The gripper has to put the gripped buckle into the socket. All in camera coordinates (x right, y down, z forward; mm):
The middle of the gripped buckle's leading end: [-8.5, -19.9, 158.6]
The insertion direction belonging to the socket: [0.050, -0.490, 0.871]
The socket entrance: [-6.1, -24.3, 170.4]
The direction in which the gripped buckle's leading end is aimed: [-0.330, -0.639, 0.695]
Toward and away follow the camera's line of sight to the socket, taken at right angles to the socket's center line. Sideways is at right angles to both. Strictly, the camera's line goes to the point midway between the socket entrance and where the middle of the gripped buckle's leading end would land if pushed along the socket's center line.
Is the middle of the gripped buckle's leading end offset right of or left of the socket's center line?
left
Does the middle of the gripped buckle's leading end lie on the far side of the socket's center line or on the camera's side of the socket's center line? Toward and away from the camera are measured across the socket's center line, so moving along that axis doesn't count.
camera's side
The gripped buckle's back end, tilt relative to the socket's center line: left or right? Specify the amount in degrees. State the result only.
right, 25°
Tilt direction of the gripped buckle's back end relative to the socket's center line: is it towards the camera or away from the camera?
away
